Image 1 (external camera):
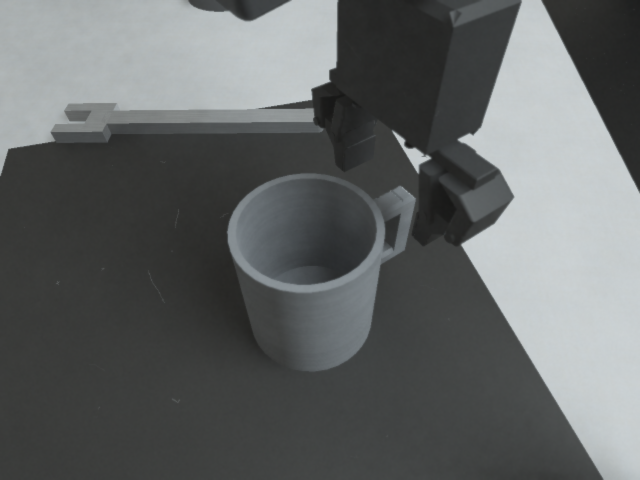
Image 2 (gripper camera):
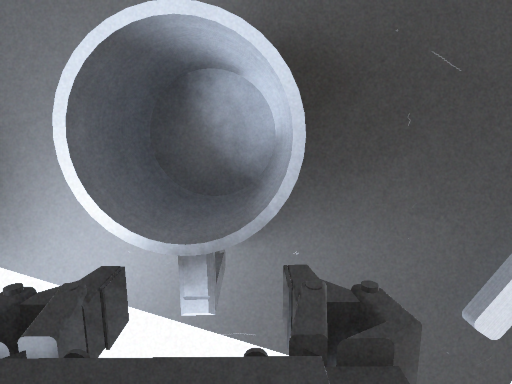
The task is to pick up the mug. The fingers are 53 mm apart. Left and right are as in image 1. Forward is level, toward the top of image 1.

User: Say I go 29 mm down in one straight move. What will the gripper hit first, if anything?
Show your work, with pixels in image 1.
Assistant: Path of the gripper's tip: (390, 193) to (385, 230)
Height above the table: 63 mm to 35 mm
Nothing is in the way.
Answer: Nothing
